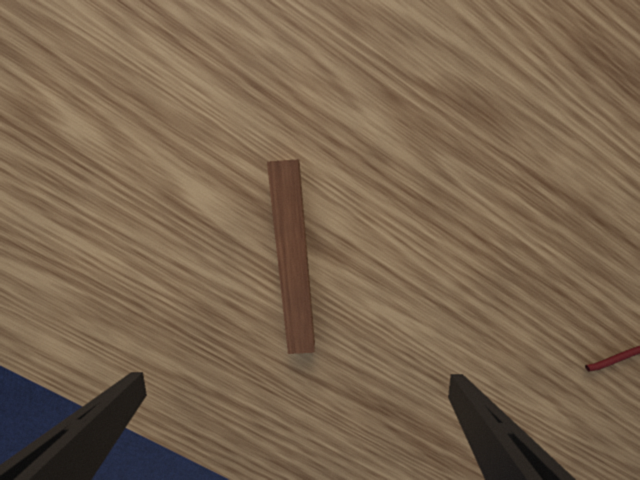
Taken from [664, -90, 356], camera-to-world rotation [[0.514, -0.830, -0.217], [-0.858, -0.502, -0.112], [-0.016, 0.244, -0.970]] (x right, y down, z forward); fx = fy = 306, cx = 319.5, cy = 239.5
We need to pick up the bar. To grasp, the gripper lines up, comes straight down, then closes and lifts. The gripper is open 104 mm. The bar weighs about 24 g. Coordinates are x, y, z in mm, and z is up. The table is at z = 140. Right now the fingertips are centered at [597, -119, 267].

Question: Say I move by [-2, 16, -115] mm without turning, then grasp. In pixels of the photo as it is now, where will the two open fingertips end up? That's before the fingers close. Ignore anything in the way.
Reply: [216, 261] and [364, 261]

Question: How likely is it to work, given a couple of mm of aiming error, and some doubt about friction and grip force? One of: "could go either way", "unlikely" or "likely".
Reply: could go either way

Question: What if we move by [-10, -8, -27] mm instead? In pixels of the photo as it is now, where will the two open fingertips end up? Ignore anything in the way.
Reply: [187, 365] and [424, 367]

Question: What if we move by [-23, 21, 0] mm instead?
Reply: [65, 404] and [361, 407]

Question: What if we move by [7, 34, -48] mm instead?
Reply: [141, 270] and [359, 270]

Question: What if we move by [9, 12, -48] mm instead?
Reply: [186, 290] and [402, 290]

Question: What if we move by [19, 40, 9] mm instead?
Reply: [26, 295] and [389, 296]
